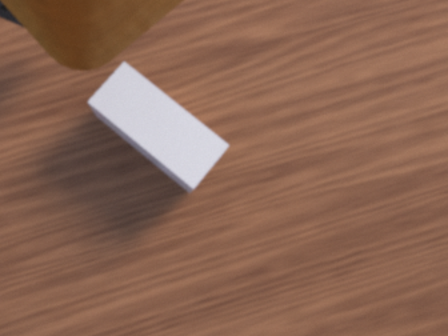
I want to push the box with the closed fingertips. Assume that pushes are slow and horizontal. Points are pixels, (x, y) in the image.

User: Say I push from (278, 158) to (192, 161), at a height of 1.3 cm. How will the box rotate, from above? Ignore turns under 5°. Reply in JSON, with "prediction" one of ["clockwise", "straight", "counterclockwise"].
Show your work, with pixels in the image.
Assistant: In the image, it goes mostly left.
The center of mass is at (158, 129).
The push's line passes below the center of mass.
Pushing left, below the center of mass, turns it clockwise.
Answer: {"prediction": "clockwise"}
